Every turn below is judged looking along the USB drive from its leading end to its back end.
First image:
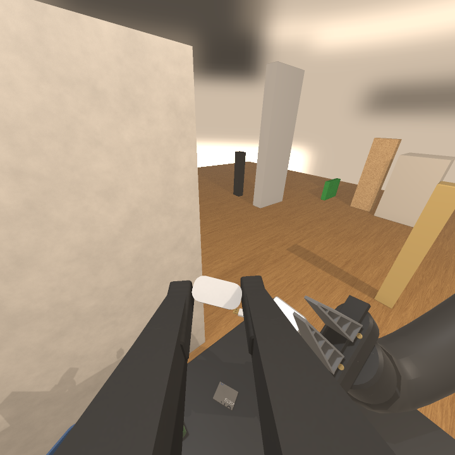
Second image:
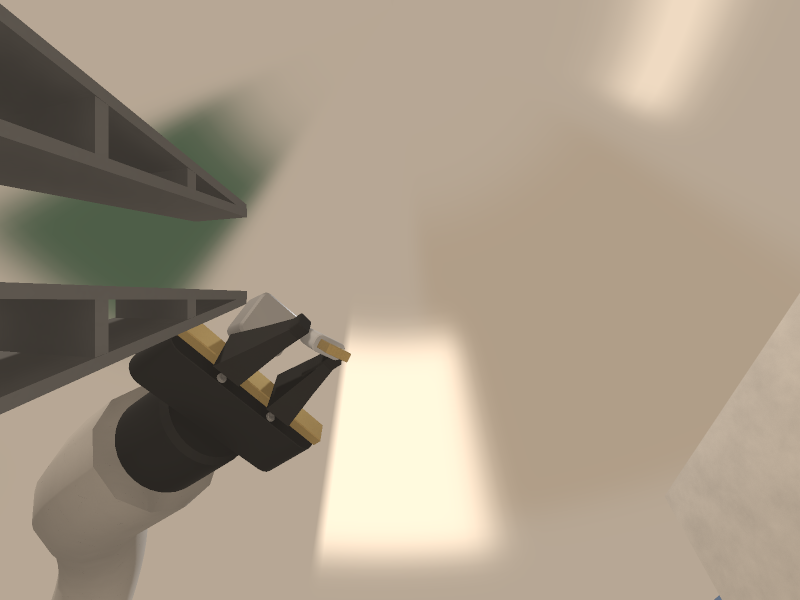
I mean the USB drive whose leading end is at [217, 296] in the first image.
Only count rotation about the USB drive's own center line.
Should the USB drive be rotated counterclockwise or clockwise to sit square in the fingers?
Clockwise
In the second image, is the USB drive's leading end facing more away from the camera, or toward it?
Toward
